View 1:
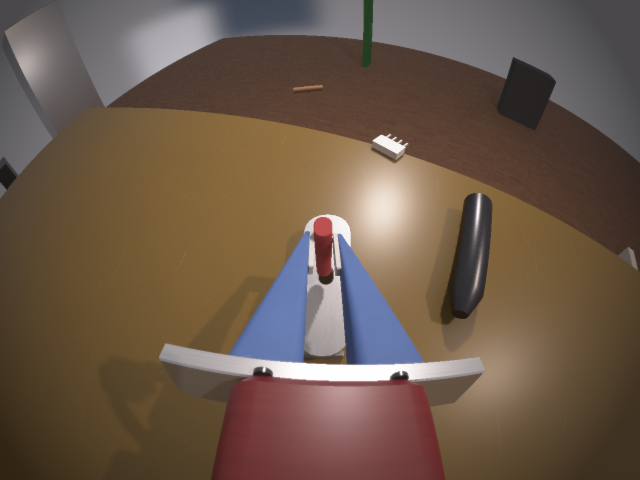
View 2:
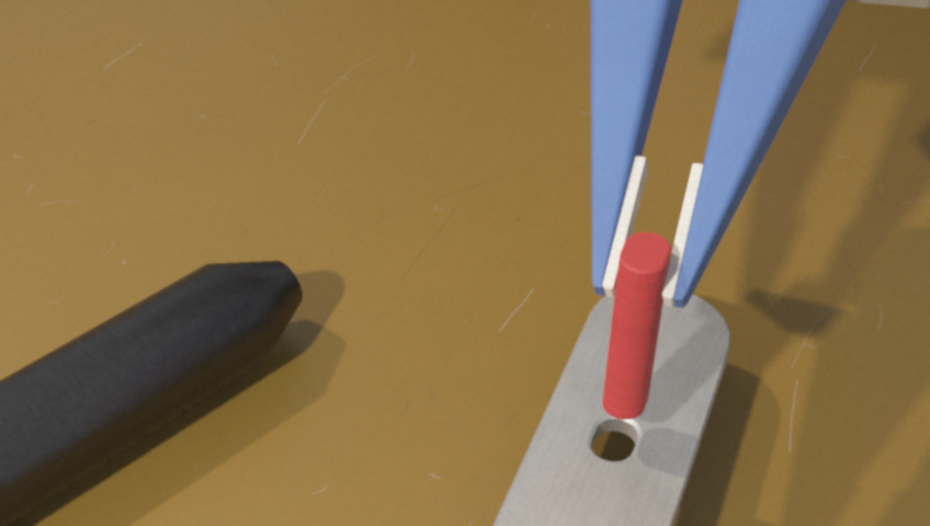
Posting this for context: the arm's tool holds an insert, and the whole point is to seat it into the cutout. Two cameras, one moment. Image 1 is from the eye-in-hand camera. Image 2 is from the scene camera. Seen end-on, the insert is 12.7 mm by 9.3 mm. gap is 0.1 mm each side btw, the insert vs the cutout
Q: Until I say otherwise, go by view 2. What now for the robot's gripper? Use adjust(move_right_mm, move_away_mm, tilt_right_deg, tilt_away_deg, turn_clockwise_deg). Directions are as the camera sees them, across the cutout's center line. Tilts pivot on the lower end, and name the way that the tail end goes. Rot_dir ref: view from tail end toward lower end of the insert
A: adjust(-1.2, -0.6, 0, 1, 0)
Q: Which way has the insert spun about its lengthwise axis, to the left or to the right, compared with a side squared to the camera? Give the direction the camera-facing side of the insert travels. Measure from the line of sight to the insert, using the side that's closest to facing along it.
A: Left
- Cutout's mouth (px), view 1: (325, 275)
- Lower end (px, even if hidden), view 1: (324, 267)
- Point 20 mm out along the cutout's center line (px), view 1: (325, 260)
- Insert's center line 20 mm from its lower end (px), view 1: (323, 251)
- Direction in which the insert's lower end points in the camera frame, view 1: [0.07, 0.57, 0.82]
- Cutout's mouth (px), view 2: (614, 437)
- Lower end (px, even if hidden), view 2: (625, 400)
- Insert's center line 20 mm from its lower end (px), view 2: (634, 334)
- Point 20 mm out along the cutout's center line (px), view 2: (623, 374)
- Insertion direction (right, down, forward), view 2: [-0.01, 0.76, 0.66]
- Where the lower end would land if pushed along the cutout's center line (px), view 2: (620, 436)
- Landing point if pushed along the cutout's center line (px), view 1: (324, 276)
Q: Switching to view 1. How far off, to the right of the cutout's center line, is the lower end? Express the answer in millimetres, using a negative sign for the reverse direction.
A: -1.1
